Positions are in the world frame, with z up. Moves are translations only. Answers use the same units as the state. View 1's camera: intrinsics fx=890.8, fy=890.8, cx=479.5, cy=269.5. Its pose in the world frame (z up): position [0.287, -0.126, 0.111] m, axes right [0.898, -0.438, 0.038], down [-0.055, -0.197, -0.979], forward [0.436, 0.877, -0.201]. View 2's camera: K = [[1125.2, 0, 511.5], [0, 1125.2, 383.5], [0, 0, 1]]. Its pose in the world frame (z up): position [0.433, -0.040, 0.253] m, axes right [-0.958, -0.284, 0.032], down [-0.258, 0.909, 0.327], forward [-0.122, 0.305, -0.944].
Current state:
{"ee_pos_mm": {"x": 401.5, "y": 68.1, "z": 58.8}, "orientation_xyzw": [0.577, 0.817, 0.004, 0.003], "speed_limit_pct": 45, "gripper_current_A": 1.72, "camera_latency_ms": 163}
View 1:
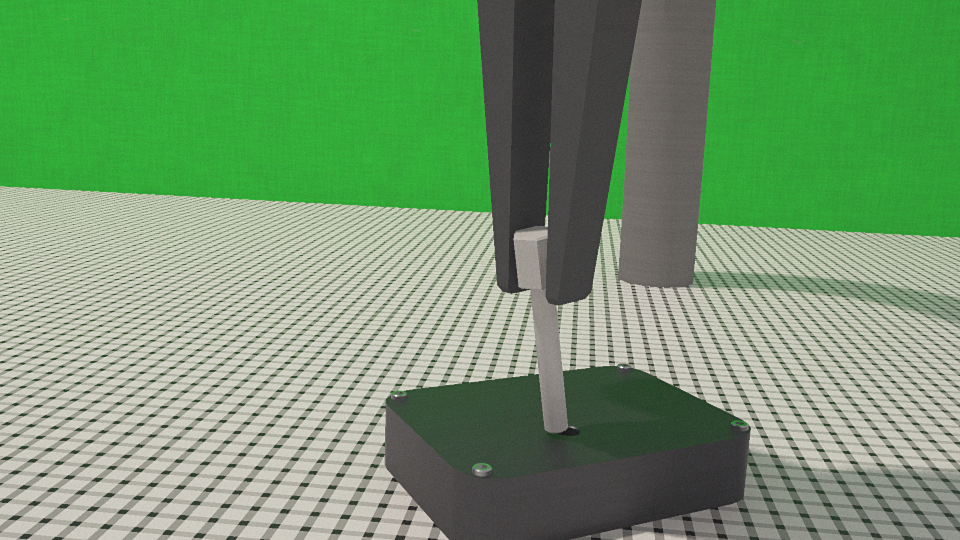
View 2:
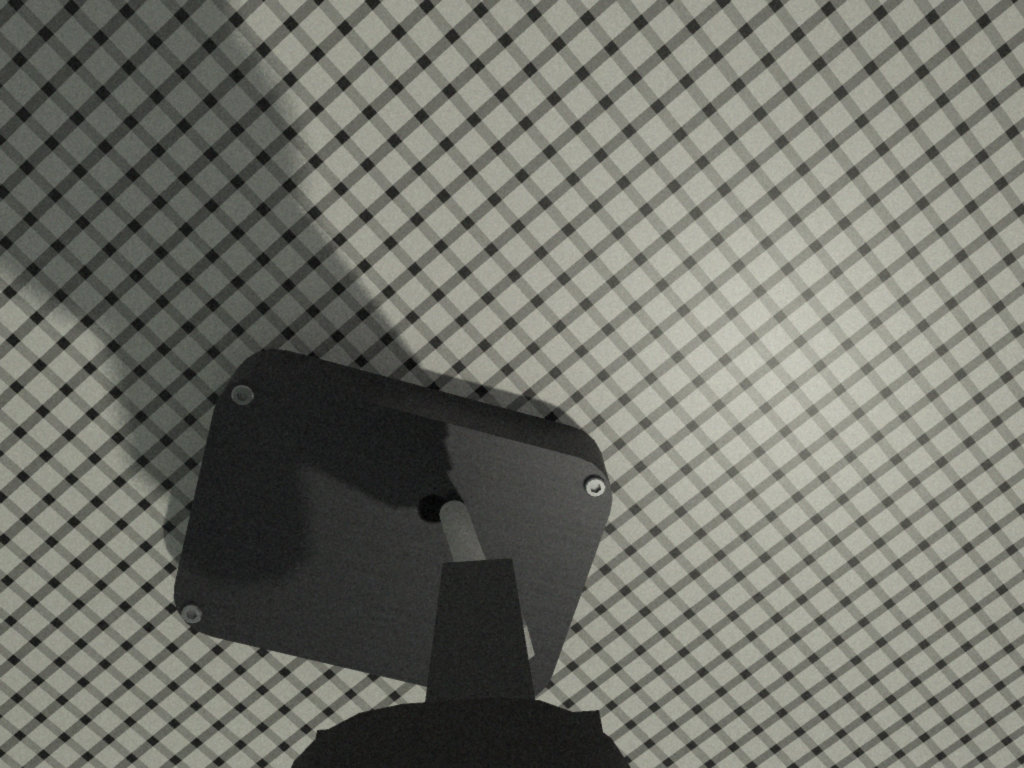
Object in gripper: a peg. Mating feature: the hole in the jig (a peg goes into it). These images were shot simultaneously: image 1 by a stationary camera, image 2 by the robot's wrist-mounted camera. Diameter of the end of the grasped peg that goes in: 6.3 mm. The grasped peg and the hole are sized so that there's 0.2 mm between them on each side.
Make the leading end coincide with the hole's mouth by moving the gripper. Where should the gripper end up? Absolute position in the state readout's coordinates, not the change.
{"x": 405.8, "y": 69.4, "z": 57.1}
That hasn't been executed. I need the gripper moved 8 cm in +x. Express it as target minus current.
{"x": 80.0, "y": 0.0, "z": 0.0}
